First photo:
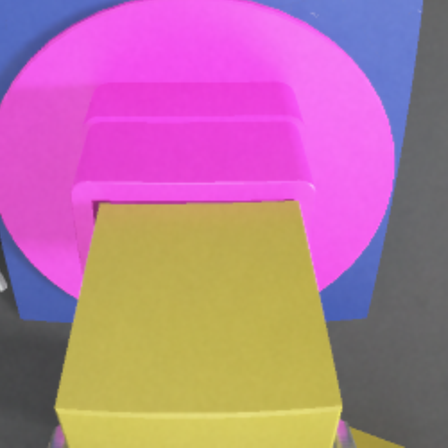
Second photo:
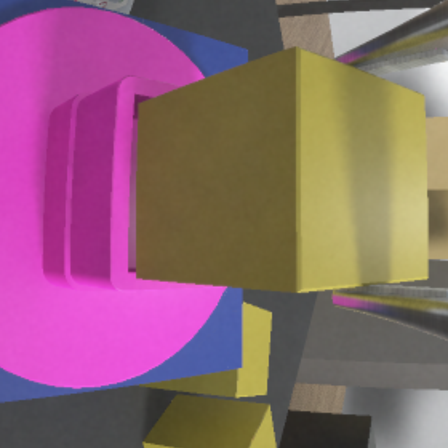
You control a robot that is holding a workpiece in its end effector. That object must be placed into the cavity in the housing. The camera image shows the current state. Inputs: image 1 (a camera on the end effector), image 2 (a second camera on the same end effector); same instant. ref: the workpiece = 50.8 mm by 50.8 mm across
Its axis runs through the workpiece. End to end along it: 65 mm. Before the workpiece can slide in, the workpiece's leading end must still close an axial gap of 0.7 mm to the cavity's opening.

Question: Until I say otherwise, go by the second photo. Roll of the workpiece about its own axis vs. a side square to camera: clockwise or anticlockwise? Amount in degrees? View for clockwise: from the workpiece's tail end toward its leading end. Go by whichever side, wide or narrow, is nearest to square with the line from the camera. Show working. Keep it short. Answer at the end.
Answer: Across its leading end, its midline runs from [205, 273] to [206, 117]
Square to the camera, that would run from [214, 272] to [196, 117]
So it's rolled about 8° clockwise
Answer: clockwise, 8°
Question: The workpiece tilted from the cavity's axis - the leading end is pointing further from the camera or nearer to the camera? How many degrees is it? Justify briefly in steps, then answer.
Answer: Leading end at [204, 194]
50 mm back along its center line: [324, 181]
If it were straight, that would be at [323, 182]
The difference has a component of 1.8 px further from the camera
At about 2.65 px/mm, that's 1.8 / 2.65 = 0.7 mm
Its tail end leans asin(0.7 / 50) = 1° that way, so its leading end points nearer to the camera
Answer: nearer, 1°
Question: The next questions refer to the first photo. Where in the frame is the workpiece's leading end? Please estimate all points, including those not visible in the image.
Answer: [201, 273]
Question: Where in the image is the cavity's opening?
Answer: [193, 273]
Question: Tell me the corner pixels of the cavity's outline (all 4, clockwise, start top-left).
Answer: [91, 199], [294, 199], [280, 331], [109, 331]
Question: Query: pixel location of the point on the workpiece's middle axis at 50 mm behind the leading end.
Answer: [201, 422]
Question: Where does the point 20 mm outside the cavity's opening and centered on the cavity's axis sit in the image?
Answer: [193, 326]
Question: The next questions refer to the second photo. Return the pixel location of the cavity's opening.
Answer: [202, 188]
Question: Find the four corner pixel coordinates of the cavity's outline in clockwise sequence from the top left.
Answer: [134, 93], [265, 120], [262, 269], [127, 272]
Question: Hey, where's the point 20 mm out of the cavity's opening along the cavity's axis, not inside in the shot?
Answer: [242, 183]
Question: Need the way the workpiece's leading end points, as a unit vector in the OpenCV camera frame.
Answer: [-0.75, 0.01, 0.66]
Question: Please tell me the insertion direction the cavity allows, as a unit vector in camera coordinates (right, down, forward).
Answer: [-0.74, 0.00, 0.67]
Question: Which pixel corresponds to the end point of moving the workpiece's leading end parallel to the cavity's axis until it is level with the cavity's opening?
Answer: [203, 194]
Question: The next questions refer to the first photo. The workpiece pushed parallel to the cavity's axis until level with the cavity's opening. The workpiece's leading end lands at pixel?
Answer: [201, 272]
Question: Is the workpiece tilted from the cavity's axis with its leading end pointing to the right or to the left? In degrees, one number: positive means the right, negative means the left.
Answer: 0
